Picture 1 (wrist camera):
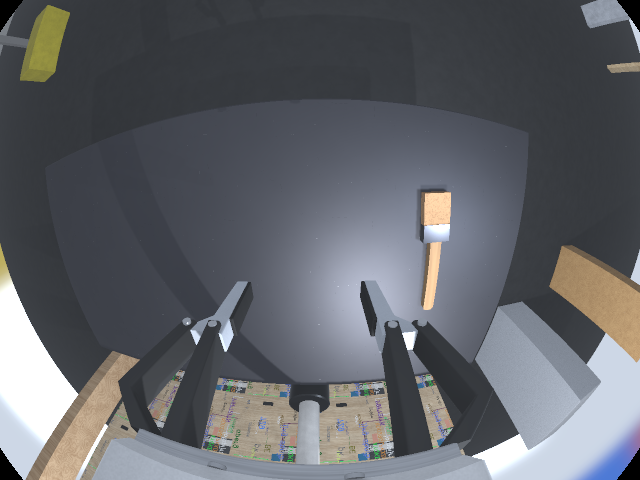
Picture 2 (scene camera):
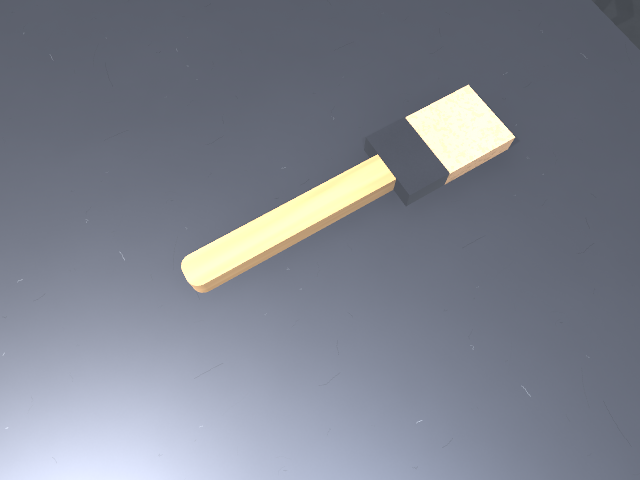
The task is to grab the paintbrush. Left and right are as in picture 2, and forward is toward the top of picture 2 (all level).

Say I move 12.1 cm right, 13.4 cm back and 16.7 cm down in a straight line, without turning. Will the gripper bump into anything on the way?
No.
